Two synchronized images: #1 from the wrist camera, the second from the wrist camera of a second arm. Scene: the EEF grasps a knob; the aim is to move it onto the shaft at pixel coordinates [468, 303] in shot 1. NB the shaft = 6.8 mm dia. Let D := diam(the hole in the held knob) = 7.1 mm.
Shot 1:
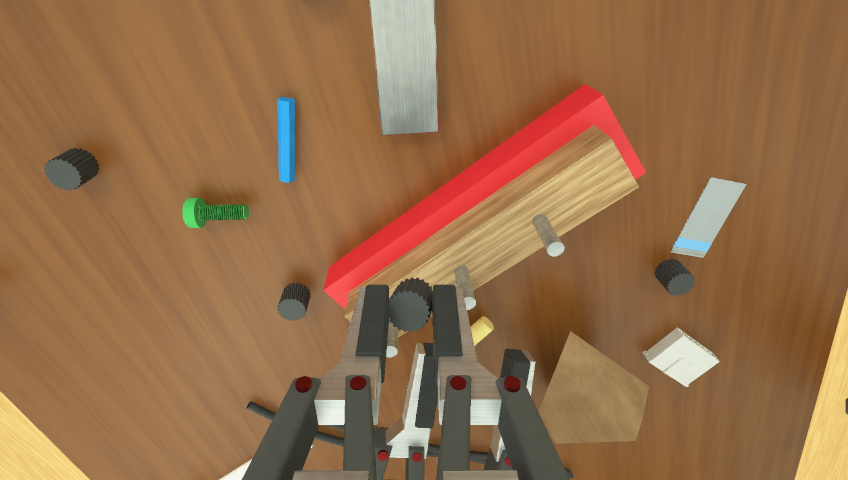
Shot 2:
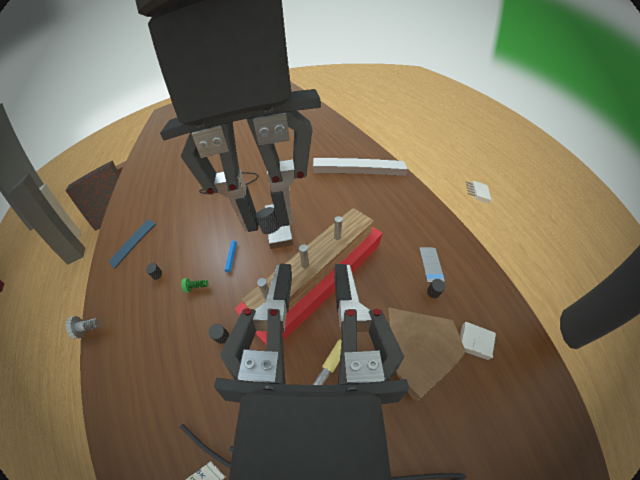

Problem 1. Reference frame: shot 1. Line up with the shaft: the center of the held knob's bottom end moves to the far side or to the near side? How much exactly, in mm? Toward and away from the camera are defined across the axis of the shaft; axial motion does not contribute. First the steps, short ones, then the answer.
Shot 1: leading end at (414, 296), shaft at (468, 303)
Shot 2: leading end at (271, 228), shaft at (303, 247)
Let g be the gap along the axis, d the offset away from shot 1's camera, and s the offset to the right in shot 1
s ≈ -20.8 mm
In shot 1 it looks -6.4 mm out along the axis: 0.62 g + 0.78 d + 0.07 s = -6.4
In shot 2 it looks 17.5 mm out along the axis: 0.61 g - 0.78 d + 0.13 s = 17.5
Solving: g = 12.4 mm, d = -16.2 mm
So: 16.2 mm to the far side
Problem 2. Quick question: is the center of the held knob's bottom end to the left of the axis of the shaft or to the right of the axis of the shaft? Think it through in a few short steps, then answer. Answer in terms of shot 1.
Leading end at (414, 296), shaft at (468, 303)
Gap along the axis ≈ 12.3 mm
Pushed straight on, it lands at (413, 278)
Its miss has a component of 50.3 px left
Scale that way ≈ 2.42 px/mm
Offset = 50.3 / 2.42 = 20.8 mm
So: left
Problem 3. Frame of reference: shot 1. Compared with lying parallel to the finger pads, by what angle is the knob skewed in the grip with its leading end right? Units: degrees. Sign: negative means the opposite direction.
9
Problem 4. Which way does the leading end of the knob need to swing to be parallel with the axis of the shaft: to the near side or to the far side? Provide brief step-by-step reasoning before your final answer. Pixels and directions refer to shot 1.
Leading end at (414, 296)
10 mm back along its center line: (410, 306)
If it were straight, that would be at (415, 313)
The difference has a component of 6.6 px to the near side
At about 2.18 px/mm, that's 6.6 / 2.18 = 3.0 mm
Its rear end leans asin(3.0 / 10) = 17° that way, so its leading end points to the far side
So: near side
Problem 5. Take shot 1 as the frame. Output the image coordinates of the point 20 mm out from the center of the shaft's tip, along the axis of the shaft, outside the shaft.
(474, 335)
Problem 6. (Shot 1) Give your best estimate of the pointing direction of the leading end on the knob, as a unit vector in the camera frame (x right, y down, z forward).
[0.15, -0.23, 0.96]
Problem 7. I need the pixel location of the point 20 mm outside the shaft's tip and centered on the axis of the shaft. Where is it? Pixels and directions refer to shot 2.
(301, 230)
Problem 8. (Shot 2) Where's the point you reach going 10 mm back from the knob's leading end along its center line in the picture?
(266, 217)
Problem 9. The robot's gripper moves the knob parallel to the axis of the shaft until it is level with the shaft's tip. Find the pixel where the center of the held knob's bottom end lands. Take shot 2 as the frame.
(273, 238)
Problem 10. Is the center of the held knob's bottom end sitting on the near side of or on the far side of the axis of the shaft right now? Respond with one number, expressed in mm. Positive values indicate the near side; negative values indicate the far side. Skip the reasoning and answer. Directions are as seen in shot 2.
-14.8
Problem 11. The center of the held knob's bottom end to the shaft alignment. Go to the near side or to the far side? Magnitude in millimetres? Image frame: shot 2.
14.8 mm to the near side
